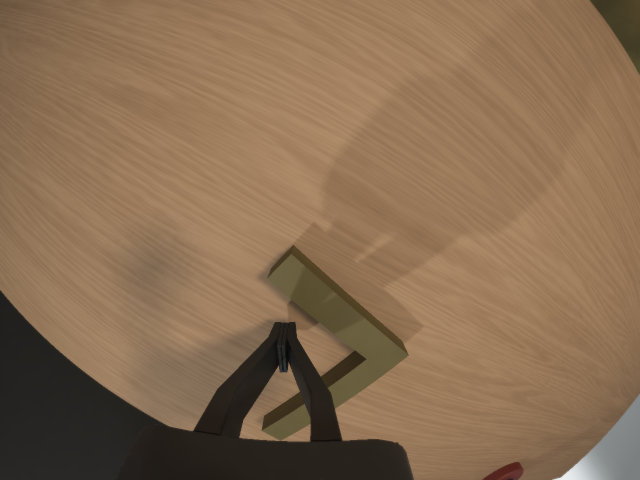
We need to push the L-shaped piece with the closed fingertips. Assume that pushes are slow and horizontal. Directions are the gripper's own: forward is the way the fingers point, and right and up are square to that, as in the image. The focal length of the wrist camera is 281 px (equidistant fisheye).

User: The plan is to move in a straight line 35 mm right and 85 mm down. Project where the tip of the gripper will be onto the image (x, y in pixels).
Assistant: (335, 413)

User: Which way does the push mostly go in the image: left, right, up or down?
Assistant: down

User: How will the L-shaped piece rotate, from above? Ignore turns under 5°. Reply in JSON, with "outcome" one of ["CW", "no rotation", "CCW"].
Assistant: {"outcome": "CCW"}
